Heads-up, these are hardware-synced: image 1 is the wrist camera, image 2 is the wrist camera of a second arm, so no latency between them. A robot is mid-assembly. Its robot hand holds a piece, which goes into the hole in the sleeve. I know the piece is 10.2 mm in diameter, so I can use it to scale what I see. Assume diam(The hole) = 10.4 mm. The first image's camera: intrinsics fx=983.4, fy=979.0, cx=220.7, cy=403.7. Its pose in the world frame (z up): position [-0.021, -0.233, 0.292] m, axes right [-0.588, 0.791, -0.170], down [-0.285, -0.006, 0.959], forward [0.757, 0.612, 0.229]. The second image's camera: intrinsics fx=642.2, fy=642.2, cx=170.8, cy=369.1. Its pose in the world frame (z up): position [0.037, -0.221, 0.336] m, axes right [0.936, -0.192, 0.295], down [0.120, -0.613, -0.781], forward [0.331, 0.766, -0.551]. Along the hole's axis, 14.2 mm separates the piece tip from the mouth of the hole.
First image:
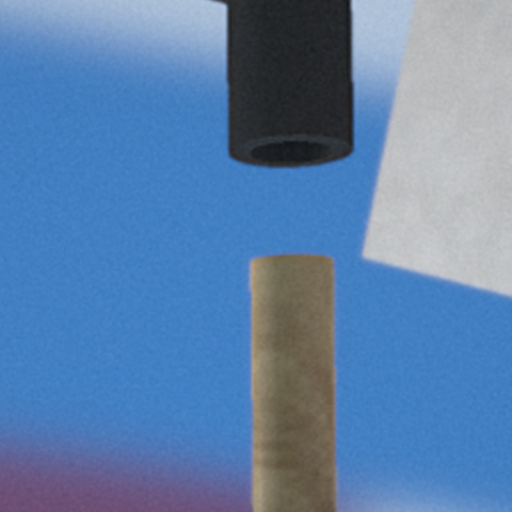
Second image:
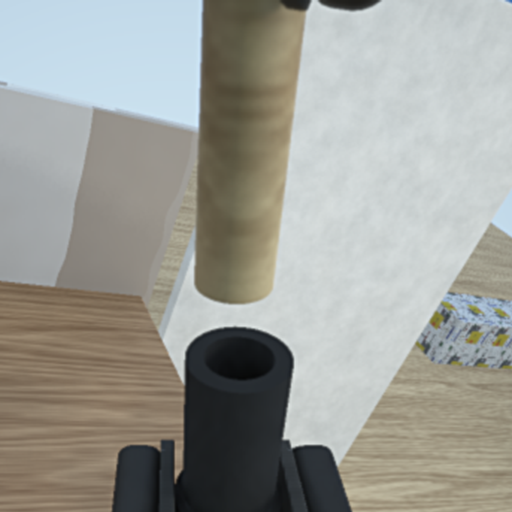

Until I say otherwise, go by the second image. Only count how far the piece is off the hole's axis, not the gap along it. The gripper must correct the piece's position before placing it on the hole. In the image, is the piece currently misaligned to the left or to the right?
To the left

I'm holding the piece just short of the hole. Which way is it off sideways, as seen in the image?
Left.

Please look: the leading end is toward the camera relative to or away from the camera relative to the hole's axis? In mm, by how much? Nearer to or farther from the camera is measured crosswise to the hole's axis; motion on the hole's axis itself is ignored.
3 mm toward

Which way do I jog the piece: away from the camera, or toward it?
away

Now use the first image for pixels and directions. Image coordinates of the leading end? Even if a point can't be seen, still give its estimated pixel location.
(292, 260)

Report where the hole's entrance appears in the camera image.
(291, 152)

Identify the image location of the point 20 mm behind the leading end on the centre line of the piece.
(294, 423)

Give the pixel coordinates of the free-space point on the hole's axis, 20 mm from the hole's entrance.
(293, 310)

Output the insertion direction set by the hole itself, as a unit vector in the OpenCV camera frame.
[-0.01, -1.00, 0.01]

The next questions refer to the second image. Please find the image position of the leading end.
(233, 282)

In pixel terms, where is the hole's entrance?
(239, 357)

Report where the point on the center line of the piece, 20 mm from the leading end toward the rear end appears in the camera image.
(245, 124)

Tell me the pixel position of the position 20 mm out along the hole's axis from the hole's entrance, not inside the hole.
(249, 232)

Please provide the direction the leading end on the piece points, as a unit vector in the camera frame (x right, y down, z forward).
[0.00, 0.78, 0.63]

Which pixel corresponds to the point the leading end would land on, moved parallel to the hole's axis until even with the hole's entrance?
(227, 368)

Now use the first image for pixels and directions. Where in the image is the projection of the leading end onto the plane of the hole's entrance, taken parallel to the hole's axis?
(290, 145)
